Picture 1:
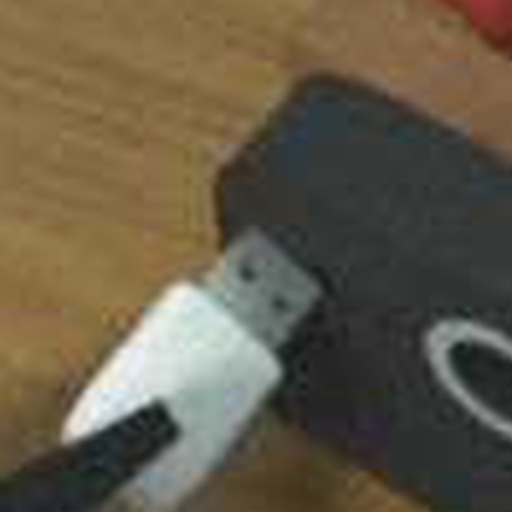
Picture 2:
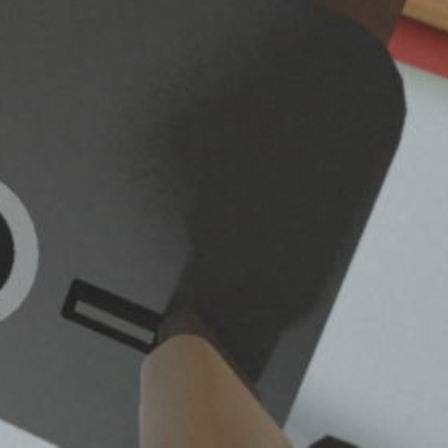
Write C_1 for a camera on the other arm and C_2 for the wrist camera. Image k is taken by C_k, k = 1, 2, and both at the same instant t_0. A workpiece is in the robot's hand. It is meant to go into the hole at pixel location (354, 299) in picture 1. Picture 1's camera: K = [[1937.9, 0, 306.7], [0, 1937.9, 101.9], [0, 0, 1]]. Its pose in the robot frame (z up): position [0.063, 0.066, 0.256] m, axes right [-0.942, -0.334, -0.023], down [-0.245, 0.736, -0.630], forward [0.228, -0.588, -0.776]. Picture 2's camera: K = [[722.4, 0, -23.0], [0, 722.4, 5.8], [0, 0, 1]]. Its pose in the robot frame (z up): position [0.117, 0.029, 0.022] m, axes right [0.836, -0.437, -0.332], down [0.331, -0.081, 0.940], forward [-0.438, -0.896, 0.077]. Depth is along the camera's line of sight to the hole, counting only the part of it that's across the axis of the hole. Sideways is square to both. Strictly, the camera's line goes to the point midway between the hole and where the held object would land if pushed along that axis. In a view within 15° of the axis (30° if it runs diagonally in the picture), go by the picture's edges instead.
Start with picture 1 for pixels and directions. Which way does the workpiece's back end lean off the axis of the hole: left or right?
Right

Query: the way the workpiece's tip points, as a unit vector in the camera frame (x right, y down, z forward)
[0.55, -0.66, 0.52]

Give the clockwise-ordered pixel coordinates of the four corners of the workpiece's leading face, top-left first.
x=238, y=234, x=252, y=224, x=324, y=288, x=310, y=298

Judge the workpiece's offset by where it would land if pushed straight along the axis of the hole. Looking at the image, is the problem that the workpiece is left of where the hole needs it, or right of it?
It's left of it.

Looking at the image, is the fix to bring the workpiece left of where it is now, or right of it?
The fix is to bring it right.

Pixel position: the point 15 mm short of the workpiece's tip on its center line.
x=212, y=349

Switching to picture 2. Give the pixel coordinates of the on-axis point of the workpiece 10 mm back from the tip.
x=214, y=402

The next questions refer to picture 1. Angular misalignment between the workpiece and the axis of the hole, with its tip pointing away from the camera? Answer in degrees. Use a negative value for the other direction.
1

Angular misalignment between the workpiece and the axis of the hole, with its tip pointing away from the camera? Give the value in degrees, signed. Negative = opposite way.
1

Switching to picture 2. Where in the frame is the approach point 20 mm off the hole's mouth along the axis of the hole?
x=116, y=413

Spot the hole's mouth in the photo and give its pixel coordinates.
x=116, y=318

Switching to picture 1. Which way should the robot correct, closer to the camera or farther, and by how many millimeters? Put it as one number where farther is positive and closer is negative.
-4 mm

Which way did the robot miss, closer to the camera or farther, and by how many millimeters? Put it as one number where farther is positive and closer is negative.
+4 mm

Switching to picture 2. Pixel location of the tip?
x=207, y=356

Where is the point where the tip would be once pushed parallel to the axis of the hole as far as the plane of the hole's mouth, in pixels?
x=206, y=354

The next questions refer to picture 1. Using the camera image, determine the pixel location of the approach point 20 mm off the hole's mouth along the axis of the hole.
x=257, y=417

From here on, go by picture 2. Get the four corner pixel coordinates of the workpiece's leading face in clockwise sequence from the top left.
x=156, y=324, x=187, y=302, x=258, y=388, x=227, y=410

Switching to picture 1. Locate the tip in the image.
x=281, y=261

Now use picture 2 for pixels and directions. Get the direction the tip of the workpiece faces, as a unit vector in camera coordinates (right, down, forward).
[0.23, 0.00, 0.97]

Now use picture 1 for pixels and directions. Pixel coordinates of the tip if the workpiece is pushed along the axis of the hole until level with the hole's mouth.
x=283, y=259

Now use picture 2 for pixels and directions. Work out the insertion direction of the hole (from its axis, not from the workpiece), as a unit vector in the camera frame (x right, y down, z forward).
[0.19, -0.01, 0.98]

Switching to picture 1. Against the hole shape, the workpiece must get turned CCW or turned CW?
CCW
